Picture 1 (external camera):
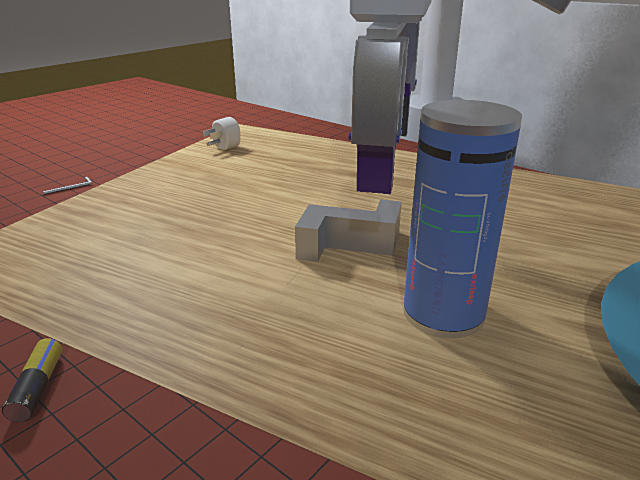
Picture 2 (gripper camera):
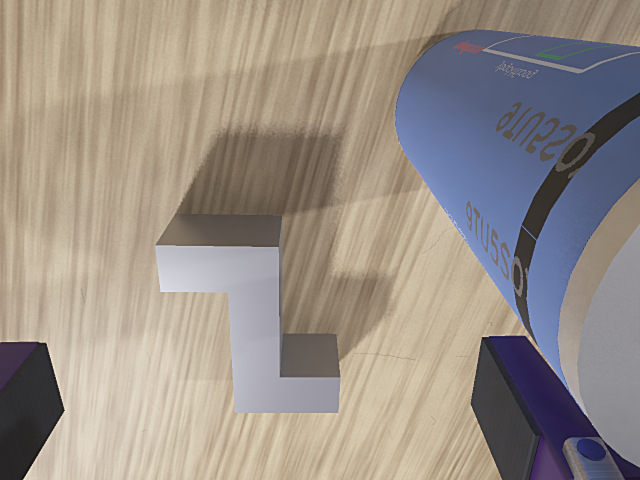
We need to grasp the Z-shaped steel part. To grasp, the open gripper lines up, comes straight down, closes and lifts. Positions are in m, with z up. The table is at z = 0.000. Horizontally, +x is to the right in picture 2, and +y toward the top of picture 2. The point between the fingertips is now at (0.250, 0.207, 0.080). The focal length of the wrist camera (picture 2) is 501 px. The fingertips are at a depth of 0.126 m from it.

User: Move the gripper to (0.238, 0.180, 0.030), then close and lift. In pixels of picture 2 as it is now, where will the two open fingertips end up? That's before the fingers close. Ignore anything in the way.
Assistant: (103, 345) and (392, 341)

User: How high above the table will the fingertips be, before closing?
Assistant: 0.030 m

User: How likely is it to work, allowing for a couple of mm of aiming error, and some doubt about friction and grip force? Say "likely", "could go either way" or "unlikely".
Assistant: could go either way

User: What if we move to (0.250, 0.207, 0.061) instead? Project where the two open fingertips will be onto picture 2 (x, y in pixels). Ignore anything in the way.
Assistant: (87, 331) and (454, 327)

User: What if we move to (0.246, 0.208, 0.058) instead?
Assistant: (78, 324) and (440, 320)

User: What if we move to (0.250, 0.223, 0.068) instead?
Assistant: (64, 297) and (468, 293)

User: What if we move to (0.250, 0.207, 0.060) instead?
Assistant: (88, 330) and (454, 325)

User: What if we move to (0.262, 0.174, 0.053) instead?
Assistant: (155, 403) and (475, 398)
